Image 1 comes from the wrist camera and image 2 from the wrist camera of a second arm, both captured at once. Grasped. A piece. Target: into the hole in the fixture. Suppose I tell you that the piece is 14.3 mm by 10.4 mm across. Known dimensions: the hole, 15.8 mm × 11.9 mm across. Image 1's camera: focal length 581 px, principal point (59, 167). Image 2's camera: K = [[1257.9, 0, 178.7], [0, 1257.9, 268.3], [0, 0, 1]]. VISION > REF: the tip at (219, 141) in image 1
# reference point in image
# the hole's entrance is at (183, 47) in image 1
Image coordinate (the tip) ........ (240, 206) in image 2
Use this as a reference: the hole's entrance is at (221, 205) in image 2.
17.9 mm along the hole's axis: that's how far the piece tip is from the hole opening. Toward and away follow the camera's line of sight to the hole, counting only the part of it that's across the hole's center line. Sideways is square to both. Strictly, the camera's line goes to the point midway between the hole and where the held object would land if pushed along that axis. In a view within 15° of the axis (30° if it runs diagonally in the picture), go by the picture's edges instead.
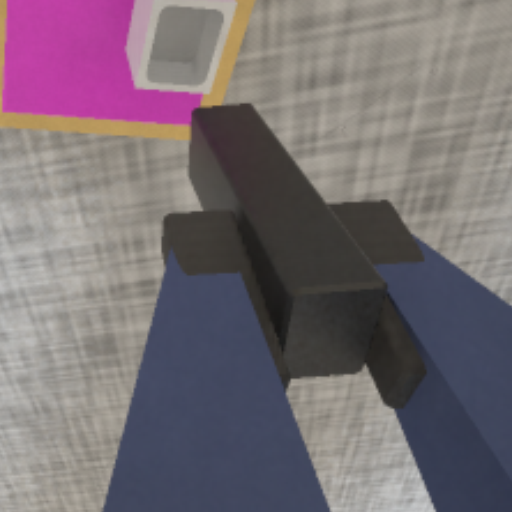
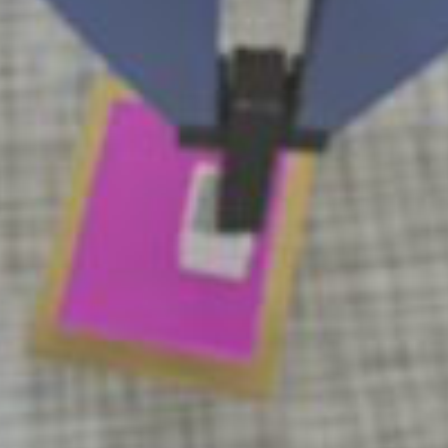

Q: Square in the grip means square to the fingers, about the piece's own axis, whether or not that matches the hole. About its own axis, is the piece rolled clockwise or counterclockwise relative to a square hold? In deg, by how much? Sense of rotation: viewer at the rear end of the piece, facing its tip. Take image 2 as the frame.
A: 0 deg
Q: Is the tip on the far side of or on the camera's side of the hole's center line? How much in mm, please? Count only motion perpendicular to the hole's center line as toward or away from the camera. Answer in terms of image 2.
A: Camera's side, 8.7 mm
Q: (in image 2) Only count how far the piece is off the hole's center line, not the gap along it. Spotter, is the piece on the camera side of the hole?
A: Yes
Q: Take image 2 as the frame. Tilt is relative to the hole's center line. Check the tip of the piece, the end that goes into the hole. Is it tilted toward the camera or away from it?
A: Toward the camera
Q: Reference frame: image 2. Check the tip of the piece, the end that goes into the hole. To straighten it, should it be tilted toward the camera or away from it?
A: Away from it
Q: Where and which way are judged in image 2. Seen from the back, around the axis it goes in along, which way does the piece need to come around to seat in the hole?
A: Clockwise
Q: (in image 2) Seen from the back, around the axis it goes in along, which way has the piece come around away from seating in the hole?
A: Counterclockwise
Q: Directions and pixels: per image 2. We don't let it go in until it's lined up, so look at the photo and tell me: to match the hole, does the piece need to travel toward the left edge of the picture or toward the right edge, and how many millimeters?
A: Toward the left edge, 3.9 mm
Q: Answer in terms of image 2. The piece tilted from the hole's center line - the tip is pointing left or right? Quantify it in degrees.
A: Left, 1 deg
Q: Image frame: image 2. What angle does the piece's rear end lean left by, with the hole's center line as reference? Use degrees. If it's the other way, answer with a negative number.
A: -1
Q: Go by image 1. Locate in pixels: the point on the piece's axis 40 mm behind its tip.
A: (316, 312)
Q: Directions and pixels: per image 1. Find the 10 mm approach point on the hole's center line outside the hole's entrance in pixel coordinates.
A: (194, 74)
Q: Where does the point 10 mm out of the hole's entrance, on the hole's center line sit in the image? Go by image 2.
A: (223, 185)
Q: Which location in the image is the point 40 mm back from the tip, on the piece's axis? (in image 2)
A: (257, 87)
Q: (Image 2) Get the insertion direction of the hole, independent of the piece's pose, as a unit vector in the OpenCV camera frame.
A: [-0.01, 0.40, 0.92]
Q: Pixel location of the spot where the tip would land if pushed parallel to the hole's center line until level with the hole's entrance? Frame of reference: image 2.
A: (235, 242)
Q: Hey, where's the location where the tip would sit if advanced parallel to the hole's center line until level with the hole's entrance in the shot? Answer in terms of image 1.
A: (197, 88)
